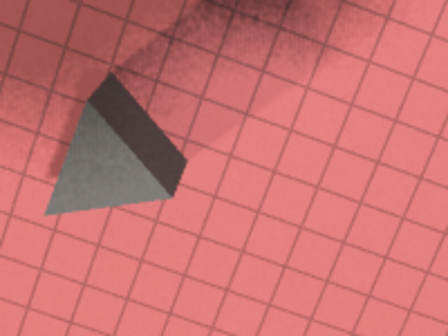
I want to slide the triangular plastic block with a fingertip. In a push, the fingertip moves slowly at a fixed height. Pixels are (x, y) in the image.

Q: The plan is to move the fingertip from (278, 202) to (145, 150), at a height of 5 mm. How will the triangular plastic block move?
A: It slides along with almost no turn.
